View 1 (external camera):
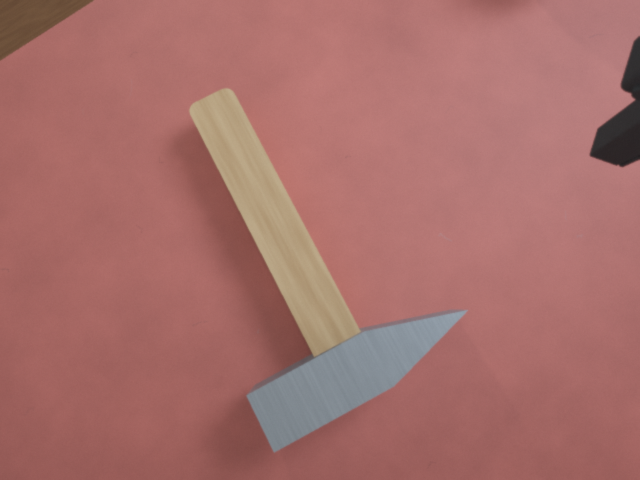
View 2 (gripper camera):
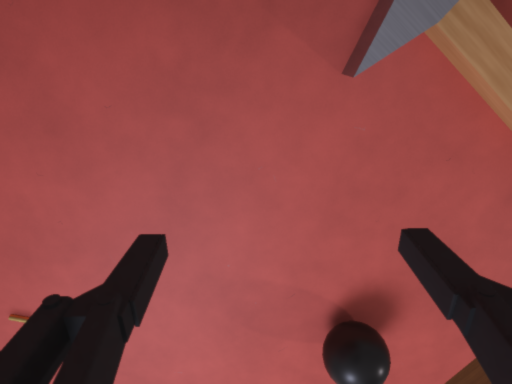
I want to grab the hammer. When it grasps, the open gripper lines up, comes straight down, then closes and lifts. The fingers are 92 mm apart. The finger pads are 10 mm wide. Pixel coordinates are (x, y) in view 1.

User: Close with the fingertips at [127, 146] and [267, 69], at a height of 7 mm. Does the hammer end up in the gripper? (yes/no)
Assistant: no
